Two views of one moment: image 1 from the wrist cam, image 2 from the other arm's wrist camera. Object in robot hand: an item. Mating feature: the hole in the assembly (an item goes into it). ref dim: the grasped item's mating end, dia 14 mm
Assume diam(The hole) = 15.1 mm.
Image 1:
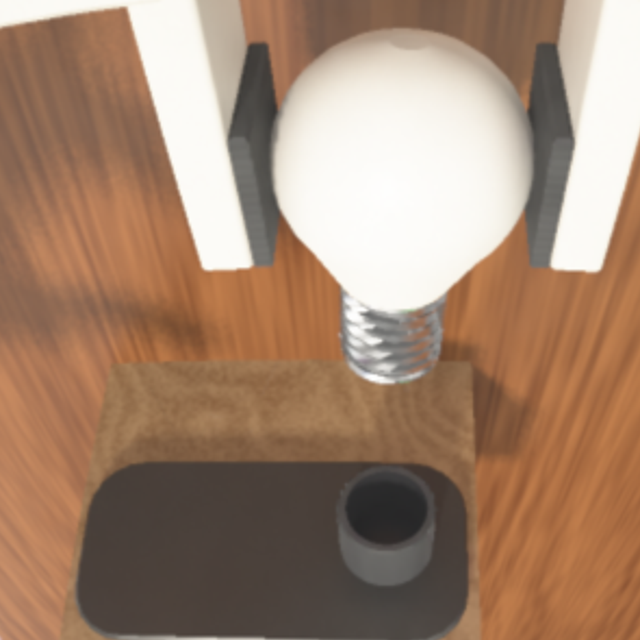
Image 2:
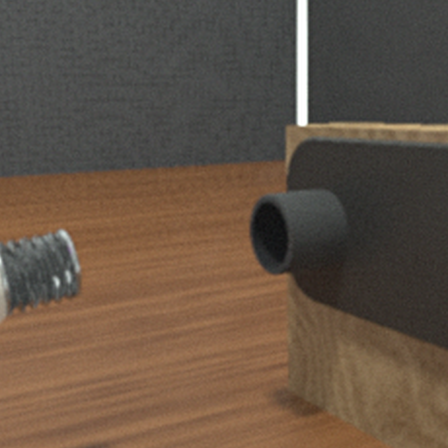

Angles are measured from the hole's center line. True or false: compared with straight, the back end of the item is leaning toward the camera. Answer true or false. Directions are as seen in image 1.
false
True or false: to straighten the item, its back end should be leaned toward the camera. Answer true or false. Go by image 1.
true
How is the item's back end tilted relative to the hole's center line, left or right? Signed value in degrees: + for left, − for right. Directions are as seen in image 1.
-2
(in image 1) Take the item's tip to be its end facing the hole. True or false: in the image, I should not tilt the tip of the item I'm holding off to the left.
True
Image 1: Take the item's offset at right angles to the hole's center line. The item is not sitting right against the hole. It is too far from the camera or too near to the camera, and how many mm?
Too far from the camera, by 1 mm.
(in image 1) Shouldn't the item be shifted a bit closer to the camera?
Yes
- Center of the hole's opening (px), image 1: (386, 507)
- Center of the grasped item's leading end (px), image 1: (390, 349)
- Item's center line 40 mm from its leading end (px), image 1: (406, 90)
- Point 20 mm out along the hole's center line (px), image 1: (386, 449)
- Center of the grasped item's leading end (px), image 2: (70, 263)
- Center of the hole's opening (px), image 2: (269, 235)
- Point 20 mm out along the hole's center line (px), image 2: (189, 245)
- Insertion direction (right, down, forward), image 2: [0.84, -0.12, 0.53]
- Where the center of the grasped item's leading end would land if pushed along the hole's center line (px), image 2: (268, 238)
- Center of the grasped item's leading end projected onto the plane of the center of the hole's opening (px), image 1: (388, 503)
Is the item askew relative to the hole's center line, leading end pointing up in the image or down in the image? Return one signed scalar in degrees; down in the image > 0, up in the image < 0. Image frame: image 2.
-6
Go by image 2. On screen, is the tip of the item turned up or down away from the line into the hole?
up
